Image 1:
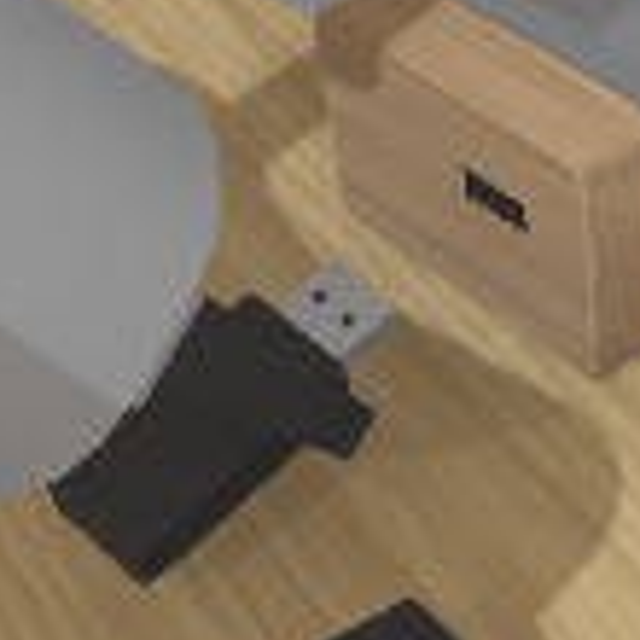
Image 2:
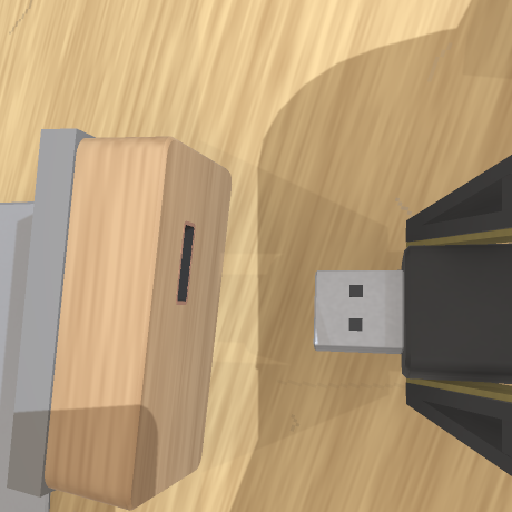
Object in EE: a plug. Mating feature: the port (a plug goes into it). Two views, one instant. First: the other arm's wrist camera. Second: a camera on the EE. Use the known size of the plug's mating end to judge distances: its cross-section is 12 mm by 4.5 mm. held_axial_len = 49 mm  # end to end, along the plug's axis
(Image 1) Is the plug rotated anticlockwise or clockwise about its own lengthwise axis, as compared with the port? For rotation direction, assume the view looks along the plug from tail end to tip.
clockwise
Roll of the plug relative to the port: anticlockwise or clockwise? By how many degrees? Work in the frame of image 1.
clockwise, 16°
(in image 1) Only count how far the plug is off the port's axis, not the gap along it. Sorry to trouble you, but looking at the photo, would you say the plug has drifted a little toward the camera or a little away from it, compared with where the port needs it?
away
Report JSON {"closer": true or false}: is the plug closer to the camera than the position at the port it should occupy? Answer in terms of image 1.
{"closer": false}
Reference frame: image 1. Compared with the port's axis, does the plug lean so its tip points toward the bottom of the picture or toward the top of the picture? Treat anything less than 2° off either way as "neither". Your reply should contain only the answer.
up
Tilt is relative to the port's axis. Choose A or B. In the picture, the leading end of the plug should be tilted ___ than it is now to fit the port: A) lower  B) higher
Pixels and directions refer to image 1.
A
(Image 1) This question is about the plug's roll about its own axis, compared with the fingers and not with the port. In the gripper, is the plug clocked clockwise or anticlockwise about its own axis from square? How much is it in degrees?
clockwise, 16°
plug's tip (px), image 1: (364, 291)
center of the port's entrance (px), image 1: (494, 200)
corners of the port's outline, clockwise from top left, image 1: (463, 166), (523, 205), (526, 233), (466, 195)
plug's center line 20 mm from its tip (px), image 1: (256, 386)
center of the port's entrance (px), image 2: (185, 263)
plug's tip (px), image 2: (314, 310)
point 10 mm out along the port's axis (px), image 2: (249, 268)
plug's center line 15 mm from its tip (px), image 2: (426, 312)
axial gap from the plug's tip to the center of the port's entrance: 18.9 mm
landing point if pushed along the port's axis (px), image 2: (195, 298)
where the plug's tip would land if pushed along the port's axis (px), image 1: (472, 224)
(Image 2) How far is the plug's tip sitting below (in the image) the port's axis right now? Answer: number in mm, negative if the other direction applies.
5.6
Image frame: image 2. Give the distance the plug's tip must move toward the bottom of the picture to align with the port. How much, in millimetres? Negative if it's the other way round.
-5.6
